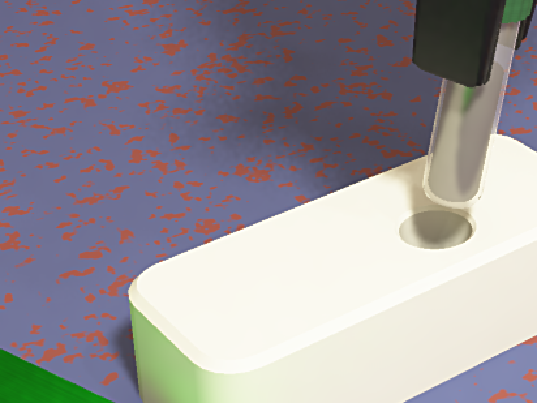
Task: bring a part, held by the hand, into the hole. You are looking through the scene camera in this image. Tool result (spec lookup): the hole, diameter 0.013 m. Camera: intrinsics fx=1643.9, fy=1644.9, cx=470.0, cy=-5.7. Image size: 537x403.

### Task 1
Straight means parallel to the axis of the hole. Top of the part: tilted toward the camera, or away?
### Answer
Toward
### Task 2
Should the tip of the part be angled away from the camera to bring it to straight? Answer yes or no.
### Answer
no
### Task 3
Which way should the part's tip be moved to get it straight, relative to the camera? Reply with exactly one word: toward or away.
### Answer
toward
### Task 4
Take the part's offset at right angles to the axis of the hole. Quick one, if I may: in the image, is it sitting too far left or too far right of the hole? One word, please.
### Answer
right
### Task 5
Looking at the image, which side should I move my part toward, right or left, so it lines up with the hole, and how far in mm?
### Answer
Left, 2.9 mm
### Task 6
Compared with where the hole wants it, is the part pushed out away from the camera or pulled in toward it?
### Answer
Pulled in
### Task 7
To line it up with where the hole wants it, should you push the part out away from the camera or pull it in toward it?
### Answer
Push out
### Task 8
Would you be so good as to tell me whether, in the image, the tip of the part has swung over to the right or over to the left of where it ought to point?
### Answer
It has swung 10.5° over to the left.
